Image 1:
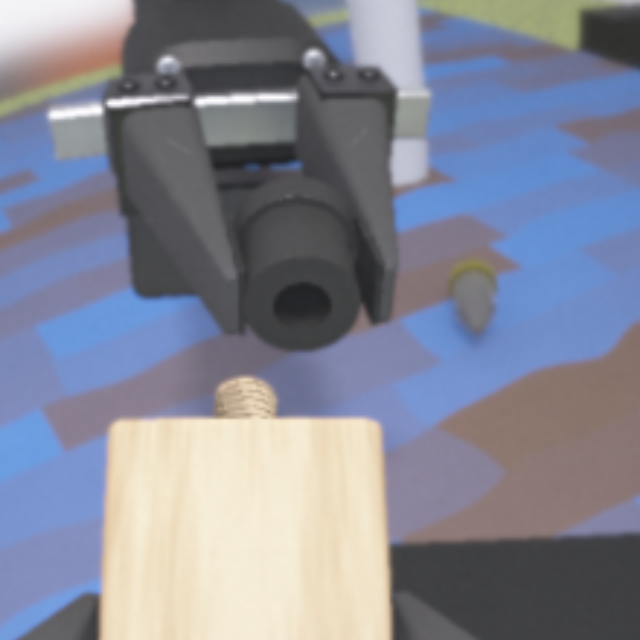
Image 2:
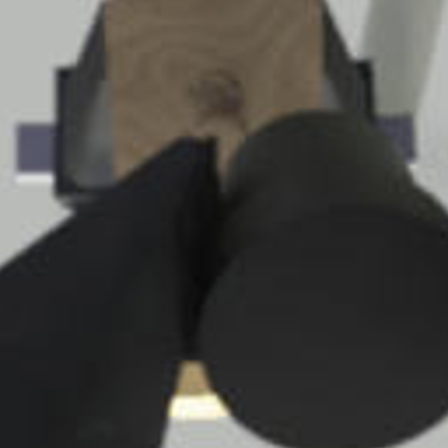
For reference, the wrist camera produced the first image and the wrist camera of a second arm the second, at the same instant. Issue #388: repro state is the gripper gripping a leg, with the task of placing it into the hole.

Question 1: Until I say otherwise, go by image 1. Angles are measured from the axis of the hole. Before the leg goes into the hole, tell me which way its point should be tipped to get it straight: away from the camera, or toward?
Away
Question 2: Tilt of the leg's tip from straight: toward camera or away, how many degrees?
Toward, 6°
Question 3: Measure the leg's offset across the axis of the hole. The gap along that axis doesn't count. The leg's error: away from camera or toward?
Toward the camera.
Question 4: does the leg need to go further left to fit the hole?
no
